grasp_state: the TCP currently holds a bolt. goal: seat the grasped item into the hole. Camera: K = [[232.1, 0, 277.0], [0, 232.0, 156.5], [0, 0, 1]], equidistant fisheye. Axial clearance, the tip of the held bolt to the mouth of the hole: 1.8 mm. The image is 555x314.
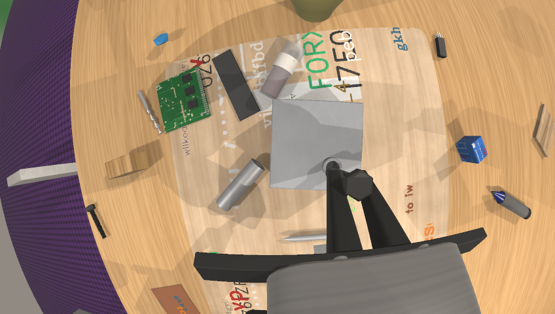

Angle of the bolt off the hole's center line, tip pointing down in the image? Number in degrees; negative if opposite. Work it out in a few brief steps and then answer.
Tip at (331, 172)
30 mm back along its center line: (347, 180)
If it were straight, that would be at (338, 181)
The difference has a component of 0.6 px up in the image
At about 1.97 px/mm, that's 0.6 / 1.97 = 0.3 mm
Its back end leans asin(0.3 / 30) = 1° that way, so its tip points down in the image
Answer: 1
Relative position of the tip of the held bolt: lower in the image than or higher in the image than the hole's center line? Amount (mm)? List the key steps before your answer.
Tip at (331, 172), hole at (332, 167)
Gap along the axis ≈ 1.8 mm
Pushed straight in, it lands at (330, 172)
Its miss has a component of 4.7 px down in the image
Scale that way ≈ 1.57 px/mm
Offset = 4.7 / 1.57 = 3.0 mm
Answer: lower, 3.0 mm
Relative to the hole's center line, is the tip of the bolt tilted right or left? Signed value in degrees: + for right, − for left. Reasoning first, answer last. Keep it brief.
Tip at (331, 172)
30 mm back along its center line: (347, 180)
If it were straight, that would be at (338, 181)
The difference has a component of 9.1 px right
At about 1.94 px/mm, that's 9.1 / 1.94 = 4.7 mm
Its back end leans asin(4.7 / 30) = 9° that way, so its tip points left
Answer: -9
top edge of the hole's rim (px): (332, 160)
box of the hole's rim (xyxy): [326, 160, 339, 174]
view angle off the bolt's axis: 18°
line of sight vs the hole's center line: 10°
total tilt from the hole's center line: 9°
